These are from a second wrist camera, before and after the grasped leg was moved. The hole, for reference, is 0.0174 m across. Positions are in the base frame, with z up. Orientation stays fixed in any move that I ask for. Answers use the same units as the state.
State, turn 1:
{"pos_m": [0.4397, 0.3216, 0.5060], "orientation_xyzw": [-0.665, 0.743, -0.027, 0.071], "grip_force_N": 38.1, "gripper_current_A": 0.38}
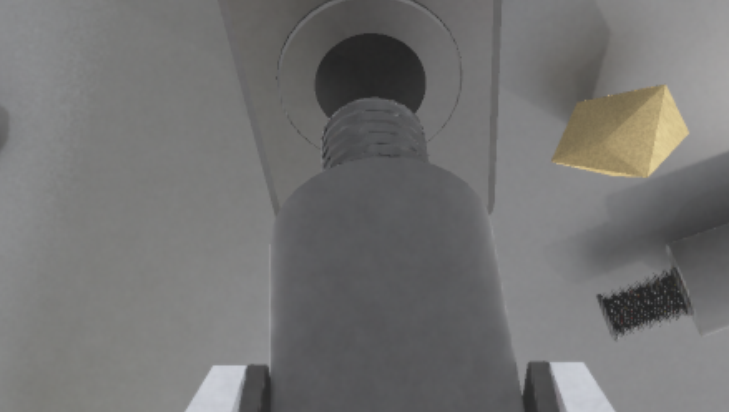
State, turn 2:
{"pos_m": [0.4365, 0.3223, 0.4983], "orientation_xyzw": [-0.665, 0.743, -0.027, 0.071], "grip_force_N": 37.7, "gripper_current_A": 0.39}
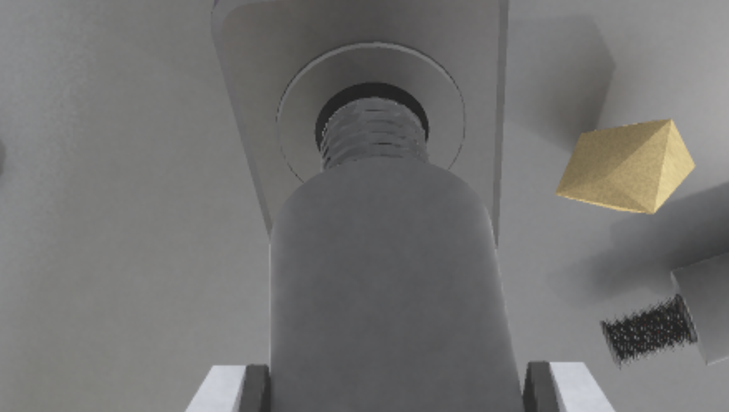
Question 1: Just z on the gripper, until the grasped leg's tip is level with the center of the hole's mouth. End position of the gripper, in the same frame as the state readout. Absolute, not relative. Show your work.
Now at [0.4365, 0.3223, 0.4983]
Move by [0.0000, 0.0000, -0.0017]
x: 0.4365 + 0.0000 = 0.4365
y: 0.3223 + 0.0000 = 0.3223
z: 0.4983 - 0.0017 = 0.4966
So: [0.4365, 0.3223, 0.4966]
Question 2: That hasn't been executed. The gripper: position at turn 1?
[0.4397, 0.3216, 0.5060]
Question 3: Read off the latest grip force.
37.7 N
